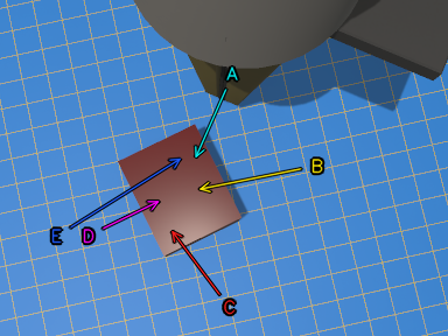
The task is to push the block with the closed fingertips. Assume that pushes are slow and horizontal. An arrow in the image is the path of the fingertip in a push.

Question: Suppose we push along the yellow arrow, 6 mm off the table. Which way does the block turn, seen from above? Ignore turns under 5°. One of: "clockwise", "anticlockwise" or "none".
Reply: none
